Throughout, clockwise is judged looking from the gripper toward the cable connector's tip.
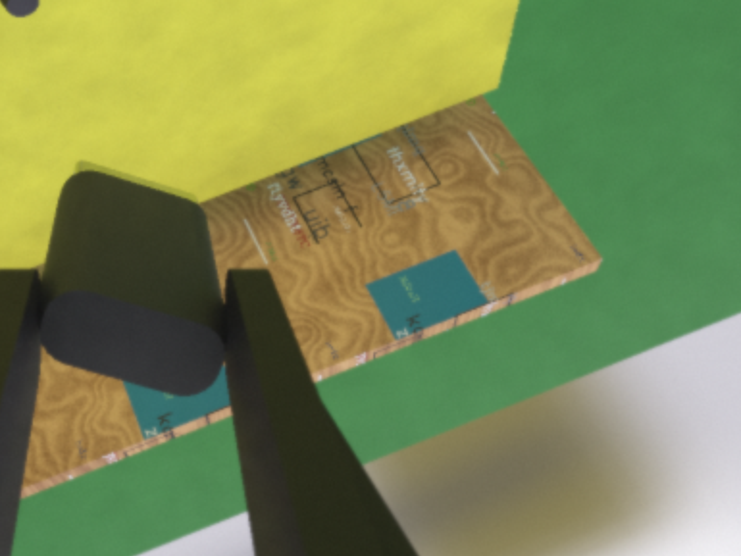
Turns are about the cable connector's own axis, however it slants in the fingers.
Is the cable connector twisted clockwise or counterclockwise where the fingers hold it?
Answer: Clockwise

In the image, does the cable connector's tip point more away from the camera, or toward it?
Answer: Away
